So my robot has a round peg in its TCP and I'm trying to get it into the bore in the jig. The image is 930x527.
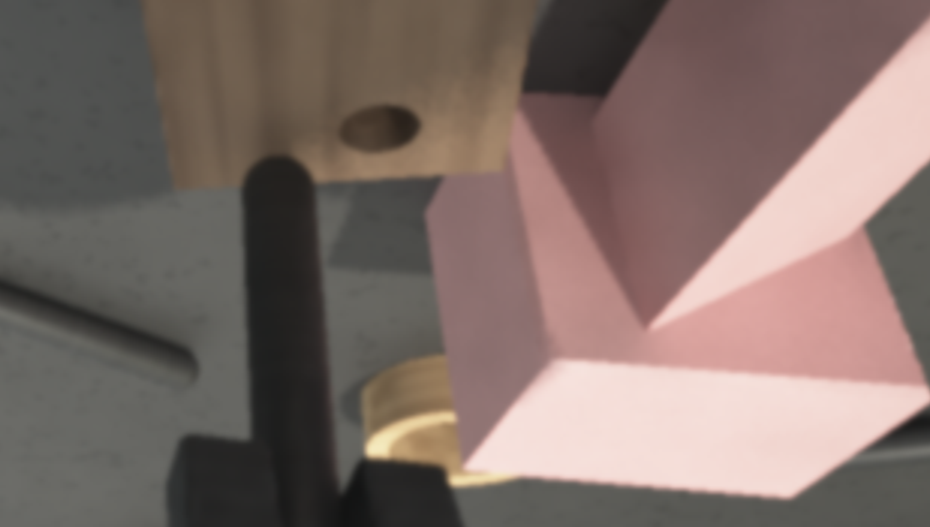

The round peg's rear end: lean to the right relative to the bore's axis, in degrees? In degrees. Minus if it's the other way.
0
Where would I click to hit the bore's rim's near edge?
[378, 104]
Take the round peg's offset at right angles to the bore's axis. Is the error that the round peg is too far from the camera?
Yes
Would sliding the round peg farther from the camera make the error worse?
Yes
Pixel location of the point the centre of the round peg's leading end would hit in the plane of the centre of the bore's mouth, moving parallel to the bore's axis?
[275, 146]
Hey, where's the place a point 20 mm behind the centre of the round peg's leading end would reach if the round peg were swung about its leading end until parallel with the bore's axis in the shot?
[285, 307]
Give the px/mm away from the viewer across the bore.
5.3
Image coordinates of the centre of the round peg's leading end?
[276, 162]
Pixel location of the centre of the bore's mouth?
[379, 129]
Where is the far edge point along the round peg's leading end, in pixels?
[277, 171]
